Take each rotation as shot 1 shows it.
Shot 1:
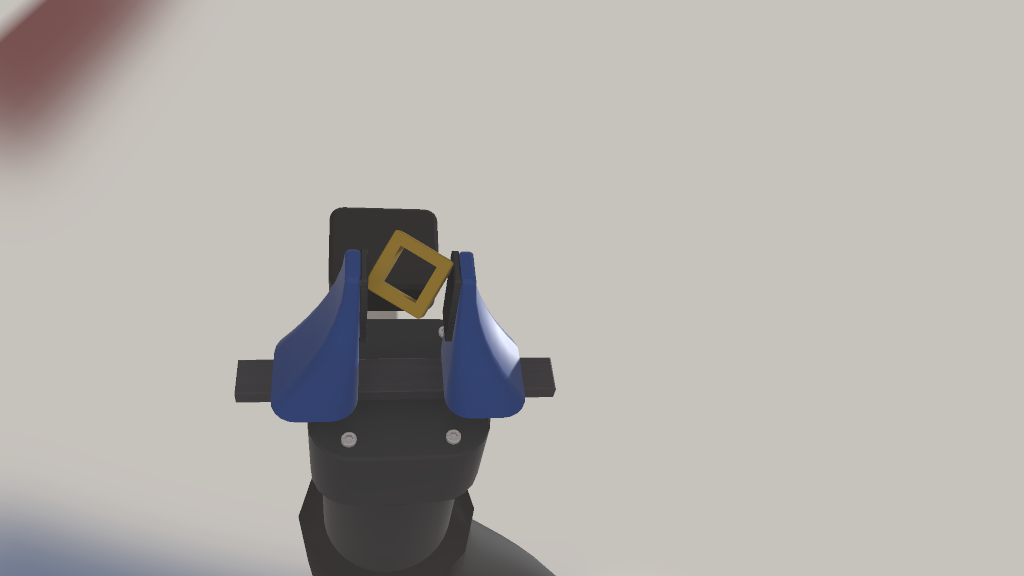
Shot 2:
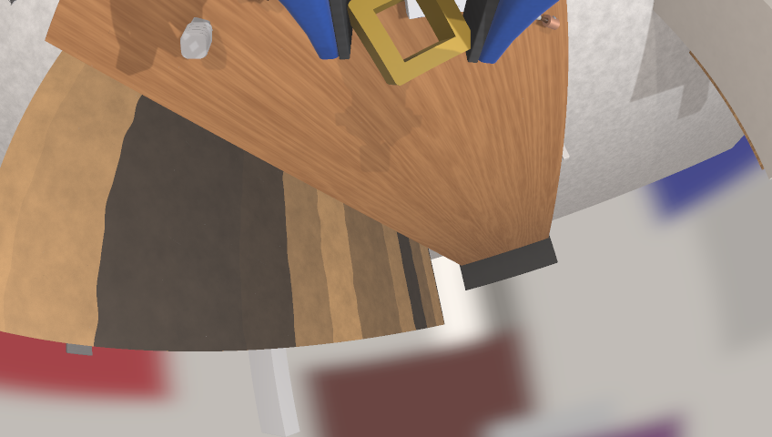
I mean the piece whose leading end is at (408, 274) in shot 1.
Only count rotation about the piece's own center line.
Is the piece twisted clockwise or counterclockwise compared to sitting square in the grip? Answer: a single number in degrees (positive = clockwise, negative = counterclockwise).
+30
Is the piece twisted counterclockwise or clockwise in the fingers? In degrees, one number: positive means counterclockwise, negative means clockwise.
-30
